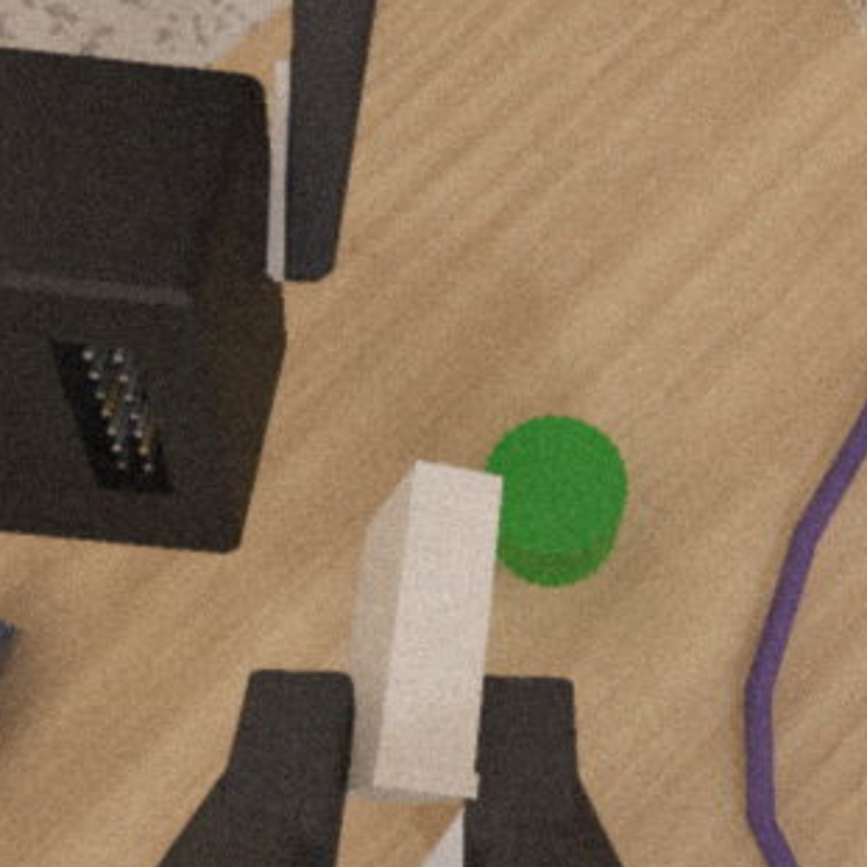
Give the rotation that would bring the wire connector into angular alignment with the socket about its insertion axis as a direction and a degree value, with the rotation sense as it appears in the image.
anticlockwise 14 deg

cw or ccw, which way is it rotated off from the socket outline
cw

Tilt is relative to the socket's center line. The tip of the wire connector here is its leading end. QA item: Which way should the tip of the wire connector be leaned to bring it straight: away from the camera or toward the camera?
The tip should be leaned 17° away from the camera.

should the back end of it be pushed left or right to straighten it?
left

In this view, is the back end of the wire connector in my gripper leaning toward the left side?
No

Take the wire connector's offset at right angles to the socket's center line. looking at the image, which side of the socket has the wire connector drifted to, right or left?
right

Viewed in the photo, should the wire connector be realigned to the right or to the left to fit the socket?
Left

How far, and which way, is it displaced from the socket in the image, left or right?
33.3 mm right

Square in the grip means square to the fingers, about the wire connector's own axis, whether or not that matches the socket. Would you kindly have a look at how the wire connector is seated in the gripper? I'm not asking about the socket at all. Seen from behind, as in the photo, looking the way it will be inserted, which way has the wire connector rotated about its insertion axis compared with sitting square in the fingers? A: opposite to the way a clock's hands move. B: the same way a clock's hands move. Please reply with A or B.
B

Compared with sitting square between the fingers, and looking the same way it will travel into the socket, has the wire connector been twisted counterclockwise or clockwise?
clockwise

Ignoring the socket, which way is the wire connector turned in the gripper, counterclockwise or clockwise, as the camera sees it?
It's turned clockwise in the gripper.
